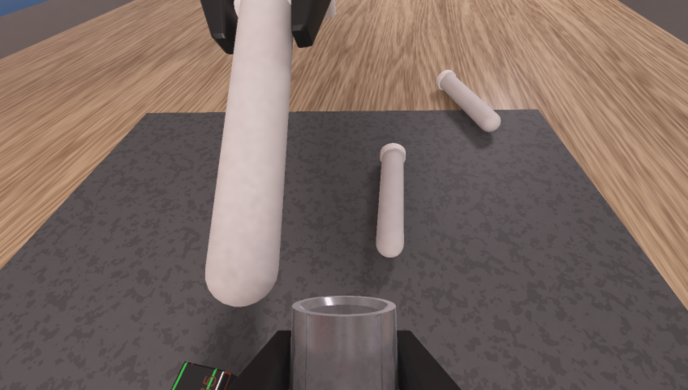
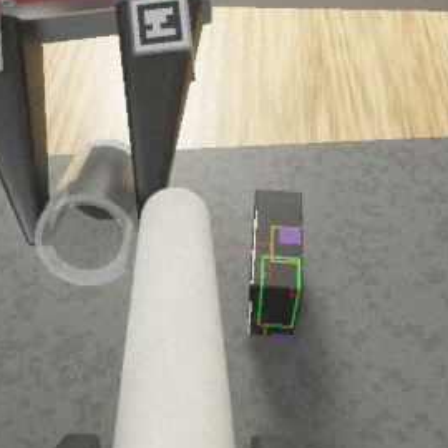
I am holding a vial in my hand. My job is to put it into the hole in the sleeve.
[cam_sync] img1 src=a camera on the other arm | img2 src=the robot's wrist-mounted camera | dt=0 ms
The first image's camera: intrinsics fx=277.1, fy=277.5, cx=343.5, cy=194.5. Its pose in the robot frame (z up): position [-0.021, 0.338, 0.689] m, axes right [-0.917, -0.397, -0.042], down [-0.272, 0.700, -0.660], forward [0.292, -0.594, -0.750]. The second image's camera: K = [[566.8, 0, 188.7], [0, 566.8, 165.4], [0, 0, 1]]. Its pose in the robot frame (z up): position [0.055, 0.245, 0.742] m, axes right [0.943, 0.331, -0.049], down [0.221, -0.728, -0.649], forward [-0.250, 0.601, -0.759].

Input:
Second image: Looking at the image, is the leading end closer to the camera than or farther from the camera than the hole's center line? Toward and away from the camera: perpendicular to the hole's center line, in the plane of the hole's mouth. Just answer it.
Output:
closer
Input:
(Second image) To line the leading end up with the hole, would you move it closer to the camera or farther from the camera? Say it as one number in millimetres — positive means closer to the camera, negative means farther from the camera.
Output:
-16
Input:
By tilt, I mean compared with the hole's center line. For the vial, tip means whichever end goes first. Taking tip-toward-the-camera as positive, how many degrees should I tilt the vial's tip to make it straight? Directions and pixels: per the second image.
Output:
-4 degrees
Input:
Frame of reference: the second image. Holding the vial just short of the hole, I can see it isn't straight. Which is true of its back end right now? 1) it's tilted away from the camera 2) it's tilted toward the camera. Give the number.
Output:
1
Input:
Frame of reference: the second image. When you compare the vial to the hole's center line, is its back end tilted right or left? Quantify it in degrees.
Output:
1° right
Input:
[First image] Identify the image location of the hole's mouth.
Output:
(343, 304)
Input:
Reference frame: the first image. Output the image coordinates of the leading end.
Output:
(239, 305)
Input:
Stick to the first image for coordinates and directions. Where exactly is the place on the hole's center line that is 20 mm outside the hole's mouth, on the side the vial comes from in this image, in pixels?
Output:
(343, 230)
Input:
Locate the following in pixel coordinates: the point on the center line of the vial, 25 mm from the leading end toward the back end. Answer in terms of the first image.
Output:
(249, 207)
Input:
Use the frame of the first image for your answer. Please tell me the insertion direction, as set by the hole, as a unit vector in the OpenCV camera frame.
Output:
[0.00, 0.98, -0.19]
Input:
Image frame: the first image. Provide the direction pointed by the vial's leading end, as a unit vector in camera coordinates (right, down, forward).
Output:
[0.00, 0.96, -0.26]
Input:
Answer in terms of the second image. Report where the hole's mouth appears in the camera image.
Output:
(85, 241)
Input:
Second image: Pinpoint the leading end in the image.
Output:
(175, 206)
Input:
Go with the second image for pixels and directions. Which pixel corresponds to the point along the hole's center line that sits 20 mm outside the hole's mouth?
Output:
(72, 278)
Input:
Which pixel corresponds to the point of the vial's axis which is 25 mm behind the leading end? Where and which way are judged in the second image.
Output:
(175, 256)
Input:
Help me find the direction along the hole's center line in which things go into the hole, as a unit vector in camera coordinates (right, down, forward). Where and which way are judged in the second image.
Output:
[-0.02, -0.33, 0.95]
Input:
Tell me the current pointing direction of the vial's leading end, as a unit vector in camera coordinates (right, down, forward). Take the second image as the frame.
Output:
[-0.02, -0.40, 0.92]
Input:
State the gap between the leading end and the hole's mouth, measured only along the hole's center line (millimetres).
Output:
1
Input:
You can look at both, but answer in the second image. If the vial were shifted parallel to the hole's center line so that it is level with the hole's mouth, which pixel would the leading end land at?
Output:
(175, 204)
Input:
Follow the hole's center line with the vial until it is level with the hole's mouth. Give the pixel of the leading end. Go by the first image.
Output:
(239, 310)
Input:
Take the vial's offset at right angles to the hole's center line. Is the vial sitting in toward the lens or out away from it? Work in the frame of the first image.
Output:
in
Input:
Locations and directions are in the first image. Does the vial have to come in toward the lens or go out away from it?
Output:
out
